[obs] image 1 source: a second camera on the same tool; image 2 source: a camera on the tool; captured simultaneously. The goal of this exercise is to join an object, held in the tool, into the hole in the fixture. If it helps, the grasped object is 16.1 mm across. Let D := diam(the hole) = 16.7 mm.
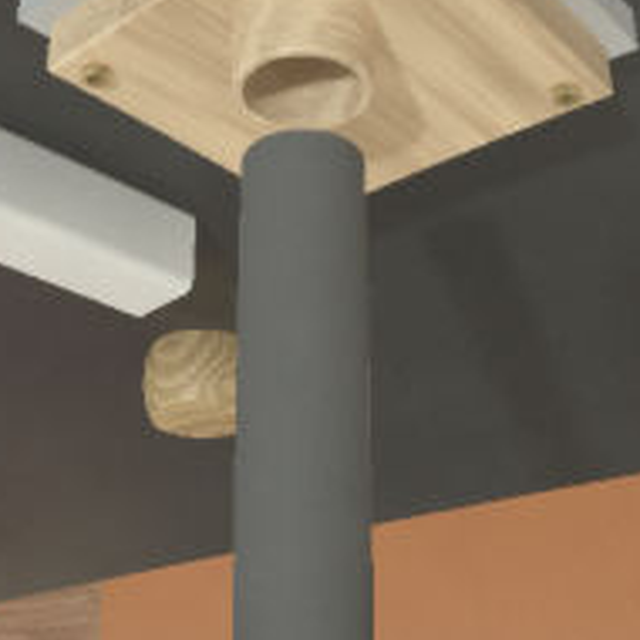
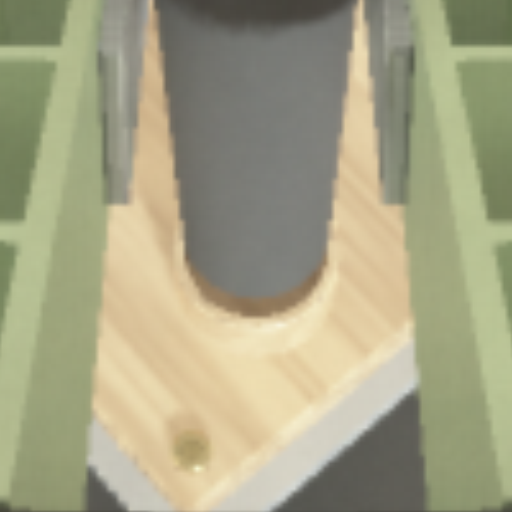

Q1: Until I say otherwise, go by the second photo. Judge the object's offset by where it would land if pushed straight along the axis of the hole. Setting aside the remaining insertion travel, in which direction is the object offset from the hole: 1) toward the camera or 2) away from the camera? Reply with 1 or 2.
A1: 1
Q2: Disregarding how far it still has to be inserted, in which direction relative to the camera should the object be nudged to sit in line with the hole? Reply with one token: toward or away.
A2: away
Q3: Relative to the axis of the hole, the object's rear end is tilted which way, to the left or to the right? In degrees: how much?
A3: 0°
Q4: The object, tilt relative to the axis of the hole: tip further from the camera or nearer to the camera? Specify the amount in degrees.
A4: 0°
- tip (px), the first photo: (303, 163)
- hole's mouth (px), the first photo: (302, 92)
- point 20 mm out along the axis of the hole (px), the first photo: (302, 214)
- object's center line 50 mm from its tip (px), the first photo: (303, 526)
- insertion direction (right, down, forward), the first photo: [0.00, -0.98, 0.21]
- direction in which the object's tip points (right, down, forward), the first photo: [0.00, -0.98, 0.21]
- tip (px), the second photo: (255, 227)
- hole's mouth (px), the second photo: (256, 248)
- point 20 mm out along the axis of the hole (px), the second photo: (256, 195)
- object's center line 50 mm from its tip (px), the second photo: (255, 55)
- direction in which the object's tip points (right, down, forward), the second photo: [0.00, 0.50, 0.87]
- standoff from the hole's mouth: 13 mm
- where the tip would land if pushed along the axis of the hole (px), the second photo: (255, 259)
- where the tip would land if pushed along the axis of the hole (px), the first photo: (303, 86)
